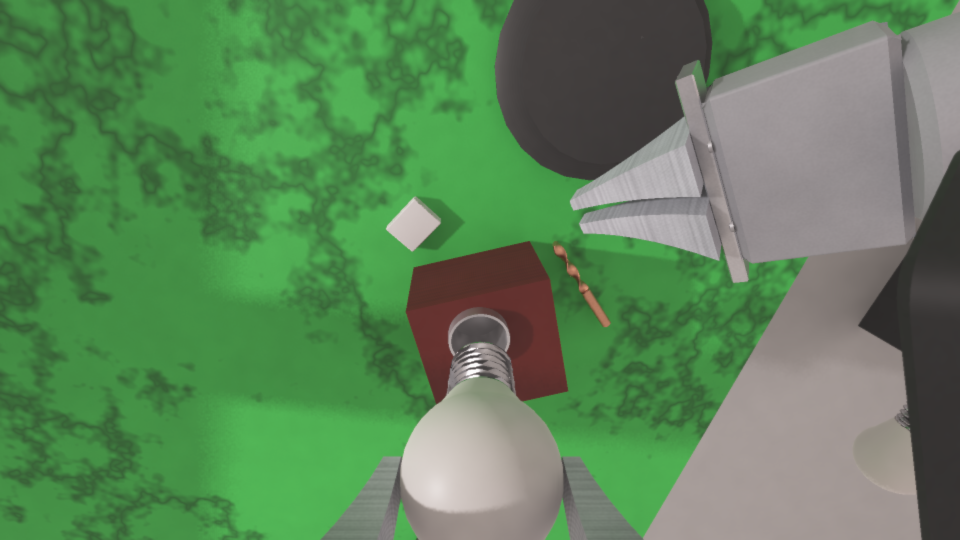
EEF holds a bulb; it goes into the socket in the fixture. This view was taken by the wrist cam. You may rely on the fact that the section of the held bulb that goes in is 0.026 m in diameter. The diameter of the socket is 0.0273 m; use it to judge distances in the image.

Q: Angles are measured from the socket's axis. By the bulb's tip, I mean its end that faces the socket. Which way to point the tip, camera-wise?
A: Toward the camera.
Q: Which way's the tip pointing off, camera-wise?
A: Away from the camera.
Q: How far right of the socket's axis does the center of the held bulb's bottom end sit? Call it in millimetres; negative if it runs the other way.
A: -0.7
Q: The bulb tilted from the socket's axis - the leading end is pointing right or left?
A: right
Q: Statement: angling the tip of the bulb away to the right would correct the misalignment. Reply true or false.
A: false
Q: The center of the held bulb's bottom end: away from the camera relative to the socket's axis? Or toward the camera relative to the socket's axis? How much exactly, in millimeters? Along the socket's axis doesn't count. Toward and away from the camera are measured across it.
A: toward, 5.8 mm
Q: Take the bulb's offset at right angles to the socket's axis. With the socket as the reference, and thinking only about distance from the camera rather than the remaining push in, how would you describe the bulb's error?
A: Closer to the camera than the target
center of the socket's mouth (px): (479, 341)
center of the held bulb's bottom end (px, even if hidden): (481, 367)
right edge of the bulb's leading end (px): (509, 364)
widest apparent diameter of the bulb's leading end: 57 px
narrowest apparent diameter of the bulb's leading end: 48 px
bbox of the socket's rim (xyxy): [451, 316, 507, 364]
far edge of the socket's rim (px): (482, 364)
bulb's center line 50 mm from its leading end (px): (481, 459)
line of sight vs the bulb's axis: 33 degrees
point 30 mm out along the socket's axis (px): (484, 380)
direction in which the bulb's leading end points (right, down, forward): [0.00, -0.35, 0.94]
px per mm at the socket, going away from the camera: 1.8
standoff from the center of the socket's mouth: 28.4 mm
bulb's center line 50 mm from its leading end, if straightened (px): (493, 465)
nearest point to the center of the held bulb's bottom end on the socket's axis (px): (484, 378)
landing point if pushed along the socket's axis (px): (476, 331)
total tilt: 5 degrees
